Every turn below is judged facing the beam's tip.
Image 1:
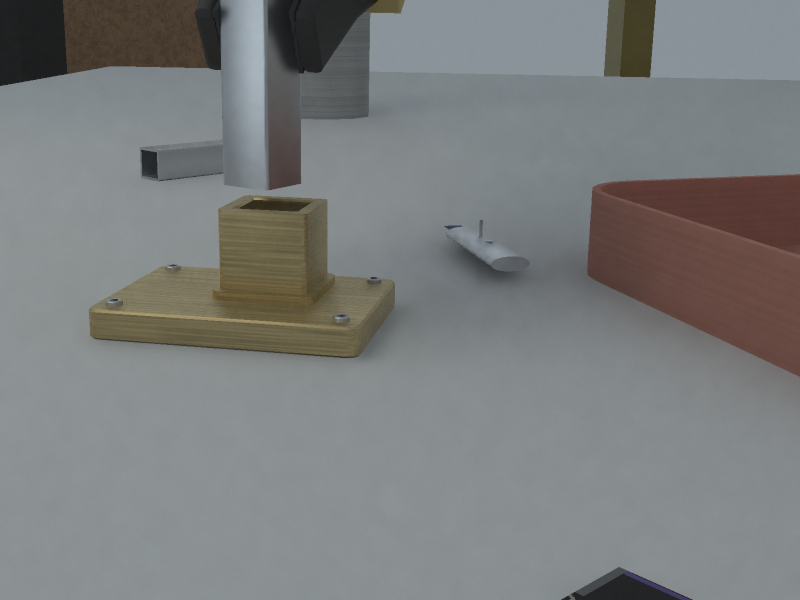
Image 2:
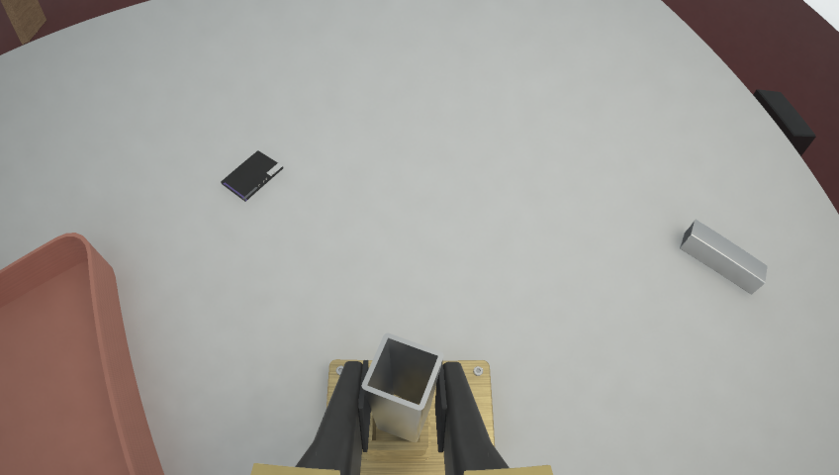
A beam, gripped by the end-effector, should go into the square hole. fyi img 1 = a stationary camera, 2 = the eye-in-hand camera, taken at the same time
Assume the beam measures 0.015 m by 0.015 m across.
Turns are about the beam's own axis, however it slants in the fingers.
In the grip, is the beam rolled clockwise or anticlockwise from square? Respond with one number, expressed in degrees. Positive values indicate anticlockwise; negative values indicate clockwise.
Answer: 21
